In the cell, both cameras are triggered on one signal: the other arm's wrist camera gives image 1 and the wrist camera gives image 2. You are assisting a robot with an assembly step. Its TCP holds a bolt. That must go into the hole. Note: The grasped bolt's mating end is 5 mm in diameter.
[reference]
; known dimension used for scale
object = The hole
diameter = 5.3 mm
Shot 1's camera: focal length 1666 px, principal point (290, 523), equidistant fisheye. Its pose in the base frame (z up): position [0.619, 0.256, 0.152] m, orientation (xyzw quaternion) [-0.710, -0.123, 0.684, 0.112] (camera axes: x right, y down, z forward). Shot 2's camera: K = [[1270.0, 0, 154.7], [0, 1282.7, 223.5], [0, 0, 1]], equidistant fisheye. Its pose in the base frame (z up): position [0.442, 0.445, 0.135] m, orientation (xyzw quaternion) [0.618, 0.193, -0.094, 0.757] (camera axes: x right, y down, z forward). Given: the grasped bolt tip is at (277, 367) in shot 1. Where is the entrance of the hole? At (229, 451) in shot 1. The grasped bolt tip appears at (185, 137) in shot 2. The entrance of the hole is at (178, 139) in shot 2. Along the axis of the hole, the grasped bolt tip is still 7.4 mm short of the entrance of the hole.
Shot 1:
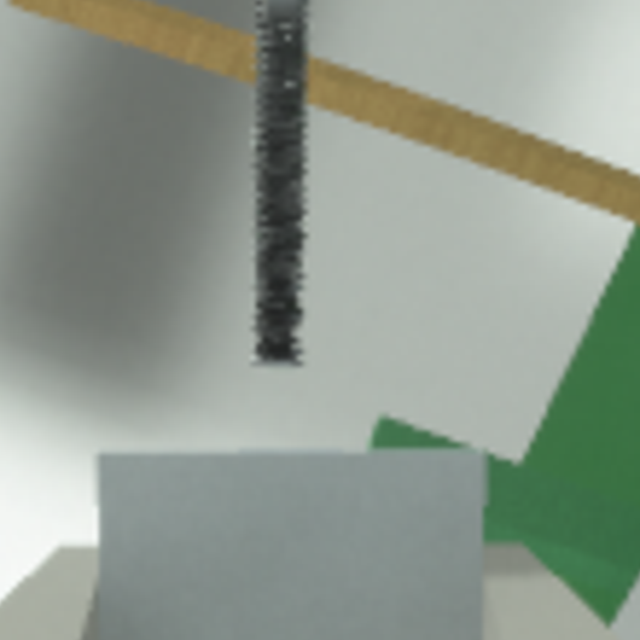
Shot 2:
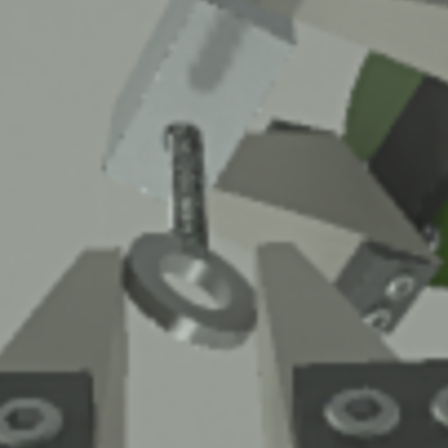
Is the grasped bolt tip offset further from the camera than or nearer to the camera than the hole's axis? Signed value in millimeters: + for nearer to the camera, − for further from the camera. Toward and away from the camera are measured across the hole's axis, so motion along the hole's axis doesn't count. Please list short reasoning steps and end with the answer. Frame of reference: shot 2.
Shot 2: tip at (185, 137), hole at (178, 139)
Shot 1: tip at (277, 367), hole at (229, 451)
Let g be the gap along the axis, d the offset away from shot 2's camera, and s the offset to the right in shot 2
s ≈ 1.1 mm
In shot 2 it looks -0.3 mm out along the axis: 0.45 g + 0.9 d - 0.01 s = -0.3
In shot 1 it looks 7.4 mm out along the axis: 1.0 g + 0.01 d + 0.02 s = 7.4
Solving: g = 7.4 mm, d = -4.0 mm
Answer: 4.0
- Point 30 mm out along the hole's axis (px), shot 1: (230, 113)
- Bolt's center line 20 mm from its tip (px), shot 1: (280, 141)
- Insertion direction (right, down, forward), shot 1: [0.00, 1.00, 0.02]
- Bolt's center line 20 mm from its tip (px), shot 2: (188, 207)
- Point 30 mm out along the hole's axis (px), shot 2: (172, 244)
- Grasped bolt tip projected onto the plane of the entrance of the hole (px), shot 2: (187, 115)
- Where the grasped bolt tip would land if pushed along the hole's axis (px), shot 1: (277, 451)
